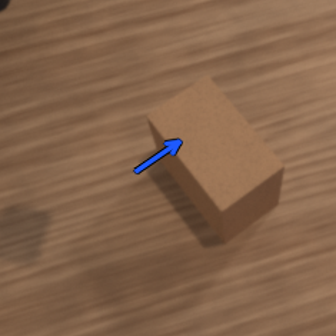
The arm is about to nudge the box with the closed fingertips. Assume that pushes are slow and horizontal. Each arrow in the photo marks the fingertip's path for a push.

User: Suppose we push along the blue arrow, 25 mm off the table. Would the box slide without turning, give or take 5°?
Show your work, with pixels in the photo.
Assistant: The push goes from (136, 171) to (178, 141).
In the photo, it goes mostly right.
The center of mass is at (216, 163). Projected to the push's height, it's at (217, 170).
The push's line passes above the center of mass.
Pushing right, above the center of mass, turns it clockwise.
Answer: No
